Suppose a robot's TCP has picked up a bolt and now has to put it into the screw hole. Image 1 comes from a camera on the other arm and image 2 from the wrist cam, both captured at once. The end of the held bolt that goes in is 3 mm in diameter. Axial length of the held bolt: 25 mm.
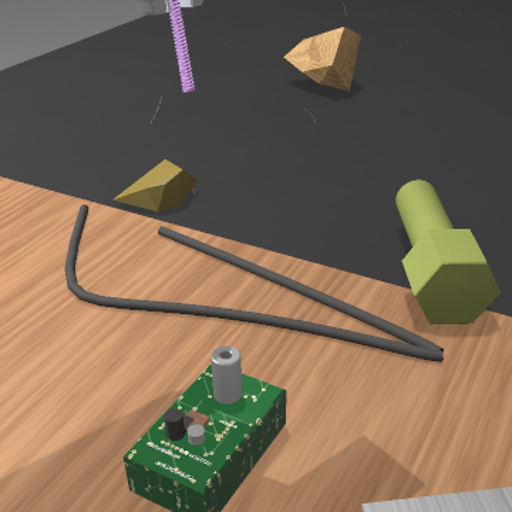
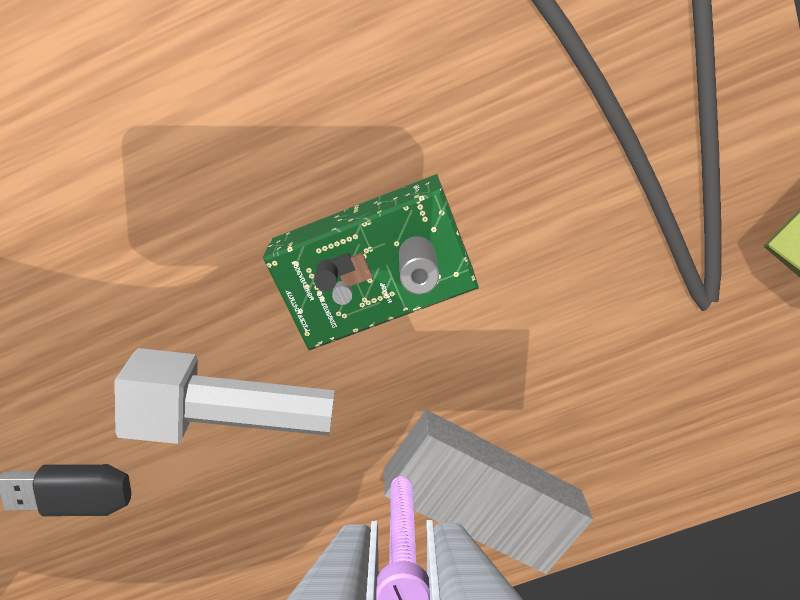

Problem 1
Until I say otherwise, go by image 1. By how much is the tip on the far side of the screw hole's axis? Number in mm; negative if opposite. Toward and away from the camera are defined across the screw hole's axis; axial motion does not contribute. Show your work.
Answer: Image 1: tip at x=189, y=91, screw hole at x=226, y=354
Image 2: tip at x=401, y=485, screw hole at x=419, y=276
Let g be the gap along the axis, d the offset away from image 1's camera, and s the offset to the right in image 1
s ≈ -6.0 mm
In image 1 it looks 62.3 mm out along the axis: 0.77 g + 0.64 d + 0.01 s = 62.3
In image 2 it looks 27.5 mm out along the axis: 0.36 g - 0.7 d + 0.62 s = 27.5
Solving: g = 82.7 mm, d = -2.1 mm
Answer: -2.1
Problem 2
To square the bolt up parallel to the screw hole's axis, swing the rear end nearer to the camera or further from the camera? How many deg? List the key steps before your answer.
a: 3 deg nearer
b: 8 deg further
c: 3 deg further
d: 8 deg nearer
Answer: If it were straight, the bolt would be seen about 71° from end-on
It's seen about 79° from end-on
Its rear end leans 79 - 71 = 8° further from the camera, so its tip points nearer to the camera
Answer: d
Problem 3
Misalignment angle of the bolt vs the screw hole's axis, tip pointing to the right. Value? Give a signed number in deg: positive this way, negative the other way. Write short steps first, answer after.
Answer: Tip at x=189, y=91
10 mm back along its center line: x=181, y=45
If it were straight, that would be at x=186, y=46
The difference has a component of 5.0 px to the left
At about 4.42 px/mm, that's 5.0 / 4.42 = 1.1 mm
Its rear end leans asin(1.1 / 10) = 6° that way, so its tip points to the right
Answer: 6
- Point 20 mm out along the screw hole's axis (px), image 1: x=223, y=302
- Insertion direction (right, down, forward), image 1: [0.01, 0.78, 0.63]
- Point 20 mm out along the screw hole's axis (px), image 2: x=423, y=310
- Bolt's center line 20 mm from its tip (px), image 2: x=402, y=571
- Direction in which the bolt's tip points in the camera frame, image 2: [0.00, -0.22, 0.98]
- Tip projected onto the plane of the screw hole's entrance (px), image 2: x=394, y=269
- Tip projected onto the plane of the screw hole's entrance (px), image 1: x=206, y=359
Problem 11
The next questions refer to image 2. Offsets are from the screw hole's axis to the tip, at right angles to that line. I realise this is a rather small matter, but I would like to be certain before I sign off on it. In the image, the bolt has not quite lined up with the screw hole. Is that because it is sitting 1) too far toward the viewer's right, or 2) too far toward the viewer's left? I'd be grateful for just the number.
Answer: 2
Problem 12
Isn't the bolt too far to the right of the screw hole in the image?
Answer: No
